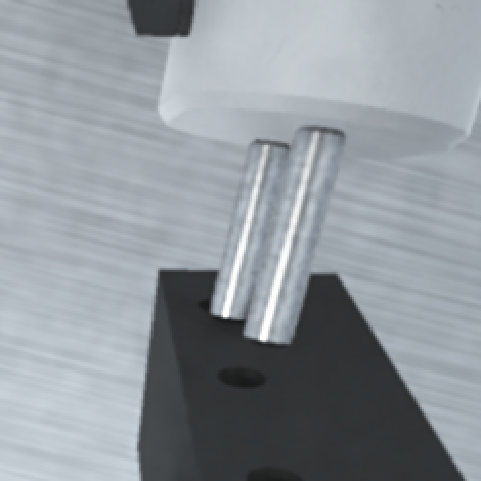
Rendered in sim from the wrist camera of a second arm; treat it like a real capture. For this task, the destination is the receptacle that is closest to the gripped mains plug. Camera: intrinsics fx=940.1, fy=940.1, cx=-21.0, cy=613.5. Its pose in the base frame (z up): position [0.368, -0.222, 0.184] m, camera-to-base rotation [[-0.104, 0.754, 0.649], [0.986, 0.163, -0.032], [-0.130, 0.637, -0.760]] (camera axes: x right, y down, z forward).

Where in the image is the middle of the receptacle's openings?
(229, 339)

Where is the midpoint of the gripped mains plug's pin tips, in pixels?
(244, 331)

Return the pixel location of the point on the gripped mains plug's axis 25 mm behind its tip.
(316, 47)

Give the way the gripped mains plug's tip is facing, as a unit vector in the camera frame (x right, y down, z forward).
[-0.15, 0.90, 0.40]

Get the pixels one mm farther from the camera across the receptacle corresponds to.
3.7

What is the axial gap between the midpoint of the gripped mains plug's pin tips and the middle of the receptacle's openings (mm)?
3.2 mm

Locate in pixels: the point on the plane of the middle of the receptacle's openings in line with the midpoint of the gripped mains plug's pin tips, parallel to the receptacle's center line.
(239, 361)

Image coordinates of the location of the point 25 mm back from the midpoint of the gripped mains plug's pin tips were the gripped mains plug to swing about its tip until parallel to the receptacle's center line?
(297, 44)

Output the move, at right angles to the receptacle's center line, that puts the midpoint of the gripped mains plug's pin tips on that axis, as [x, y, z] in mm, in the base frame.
[0.1, -0.6, -5.6]

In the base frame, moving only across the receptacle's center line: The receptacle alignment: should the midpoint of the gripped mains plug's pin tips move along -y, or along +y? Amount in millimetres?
-y, 0.6 mm

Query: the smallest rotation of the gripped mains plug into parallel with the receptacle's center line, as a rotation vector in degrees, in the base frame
[-2, 16, 6]

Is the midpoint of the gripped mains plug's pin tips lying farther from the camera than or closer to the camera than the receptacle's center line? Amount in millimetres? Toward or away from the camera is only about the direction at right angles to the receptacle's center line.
Closer, 5.4 mm

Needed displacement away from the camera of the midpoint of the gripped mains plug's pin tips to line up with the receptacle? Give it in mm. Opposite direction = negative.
+5.4

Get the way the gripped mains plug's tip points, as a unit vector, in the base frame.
[0.96, -0.01, 0.29]

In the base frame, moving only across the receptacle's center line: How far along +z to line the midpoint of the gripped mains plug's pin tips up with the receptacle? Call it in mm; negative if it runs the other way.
-5.6

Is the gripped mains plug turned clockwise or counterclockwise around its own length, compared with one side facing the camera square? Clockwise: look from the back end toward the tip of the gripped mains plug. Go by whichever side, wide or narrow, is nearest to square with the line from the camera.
Counterclockwise

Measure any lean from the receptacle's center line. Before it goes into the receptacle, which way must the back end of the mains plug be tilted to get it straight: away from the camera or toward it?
The back end must be tilted 17° toward the camera.

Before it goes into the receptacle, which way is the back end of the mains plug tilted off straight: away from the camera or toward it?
The back end is tilted 17° away from the camera.

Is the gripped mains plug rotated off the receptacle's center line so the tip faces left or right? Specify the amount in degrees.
Left, 4°

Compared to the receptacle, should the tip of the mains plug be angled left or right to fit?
Right.
